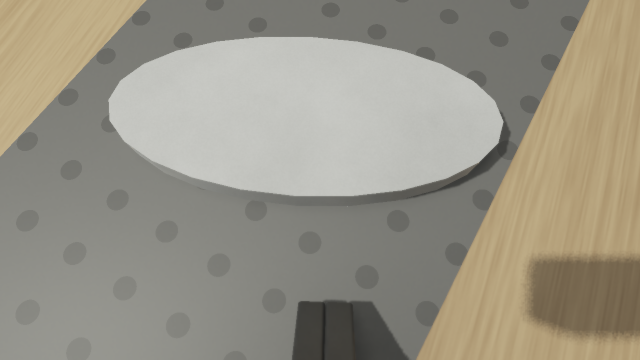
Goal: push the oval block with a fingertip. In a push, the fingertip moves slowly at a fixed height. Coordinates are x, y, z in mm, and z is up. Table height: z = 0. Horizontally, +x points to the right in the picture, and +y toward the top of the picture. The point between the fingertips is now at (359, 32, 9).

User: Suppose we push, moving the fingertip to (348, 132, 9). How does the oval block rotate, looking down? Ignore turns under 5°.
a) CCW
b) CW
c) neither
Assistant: c

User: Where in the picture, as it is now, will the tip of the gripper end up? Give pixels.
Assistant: (299, 86)

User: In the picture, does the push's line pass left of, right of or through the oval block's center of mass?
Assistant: Through it
